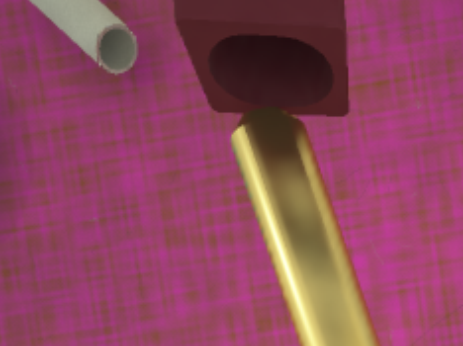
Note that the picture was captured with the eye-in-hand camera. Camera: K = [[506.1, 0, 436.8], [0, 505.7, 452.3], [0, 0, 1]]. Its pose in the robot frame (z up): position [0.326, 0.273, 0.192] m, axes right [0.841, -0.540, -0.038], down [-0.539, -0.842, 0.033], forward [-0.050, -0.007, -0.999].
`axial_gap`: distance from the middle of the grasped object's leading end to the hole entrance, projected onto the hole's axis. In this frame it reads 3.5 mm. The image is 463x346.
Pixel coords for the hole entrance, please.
[273, 74]
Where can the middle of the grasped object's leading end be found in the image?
[263, 119]
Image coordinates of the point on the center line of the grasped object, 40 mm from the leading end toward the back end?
[324, 297]
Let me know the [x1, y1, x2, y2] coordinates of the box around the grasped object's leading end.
[239, 106, 285, 131]
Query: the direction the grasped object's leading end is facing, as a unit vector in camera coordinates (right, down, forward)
[-0.32, -0.95, -0.02]
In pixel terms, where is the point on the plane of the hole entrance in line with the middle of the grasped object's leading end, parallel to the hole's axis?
[262, 103]
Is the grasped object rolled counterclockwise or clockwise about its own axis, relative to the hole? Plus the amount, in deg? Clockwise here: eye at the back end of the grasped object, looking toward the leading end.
clockwise, 2 degrees
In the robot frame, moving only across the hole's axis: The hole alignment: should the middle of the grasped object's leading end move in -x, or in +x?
+x
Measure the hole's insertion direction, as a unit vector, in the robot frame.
[0.47, 0.88, -0.05]
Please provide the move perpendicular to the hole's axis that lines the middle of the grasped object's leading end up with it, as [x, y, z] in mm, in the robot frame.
[4.7, -2.1, 7.4]
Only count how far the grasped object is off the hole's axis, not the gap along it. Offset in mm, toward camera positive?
-9 mm
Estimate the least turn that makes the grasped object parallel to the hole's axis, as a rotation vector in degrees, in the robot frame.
[-3, 1, -15]
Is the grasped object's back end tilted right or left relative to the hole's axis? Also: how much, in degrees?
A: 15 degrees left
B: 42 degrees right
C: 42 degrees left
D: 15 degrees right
D
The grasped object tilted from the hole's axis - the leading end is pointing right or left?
left
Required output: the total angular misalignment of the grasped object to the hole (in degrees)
15 degrees
